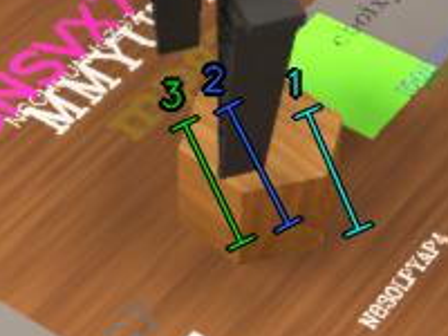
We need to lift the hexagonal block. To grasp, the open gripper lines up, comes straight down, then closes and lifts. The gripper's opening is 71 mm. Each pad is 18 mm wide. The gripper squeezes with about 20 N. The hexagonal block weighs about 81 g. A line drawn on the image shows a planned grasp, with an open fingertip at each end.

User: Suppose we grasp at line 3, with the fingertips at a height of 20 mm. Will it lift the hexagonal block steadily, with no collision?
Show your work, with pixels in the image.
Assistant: Open fingertips: [184, 123] and [241, 242]
Way in: clear.
The fingers overlap it by 23 mm from their tips.
Width at the pads: 59 mm
Once gripped, the pads press on it head-on.
Weight: about 81 g
Center of mass: [259, 169], 21 mm horizontally from the middle of where it's gripped
The pads can hold that.
Answer: Yes.
